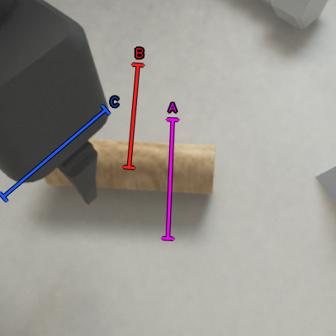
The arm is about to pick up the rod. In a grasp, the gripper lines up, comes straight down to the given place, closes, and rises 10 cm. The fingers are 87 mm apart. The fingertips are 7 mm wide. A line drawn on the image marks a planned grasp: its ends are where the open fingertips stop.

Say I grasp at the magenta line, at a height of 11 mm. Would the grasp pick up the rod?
Yes
